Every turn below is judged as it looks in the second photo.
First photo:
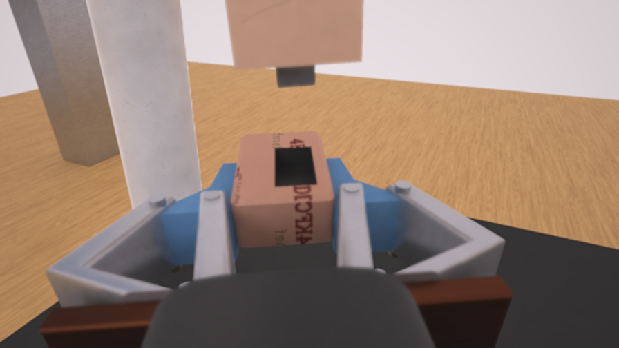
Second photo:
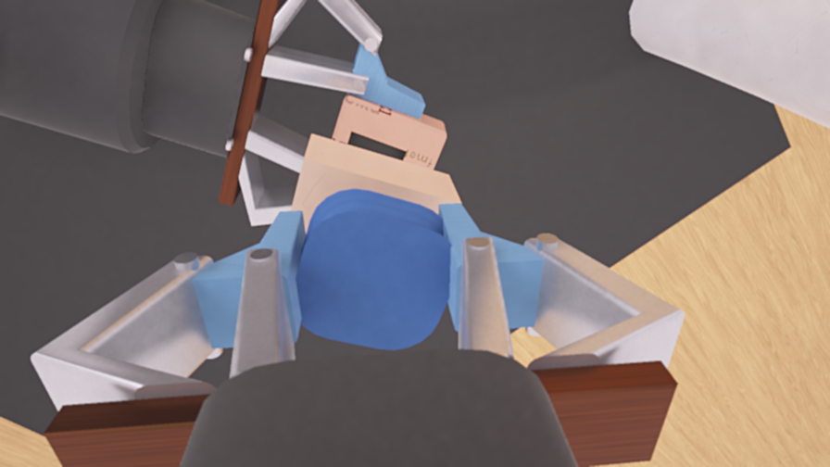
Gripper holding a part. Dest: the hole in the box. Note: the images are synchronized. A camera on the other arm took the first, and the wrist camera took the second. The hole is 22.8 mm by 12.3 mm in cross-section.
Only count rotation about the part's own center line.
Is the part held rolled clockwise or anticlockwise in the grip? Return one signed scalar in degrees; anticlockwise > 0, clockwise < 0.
-19.8

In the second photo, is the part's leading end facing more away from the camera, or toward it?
Away

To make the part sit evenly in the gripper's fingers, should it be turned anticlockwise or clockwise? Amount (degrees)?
19.8° anticlockwise
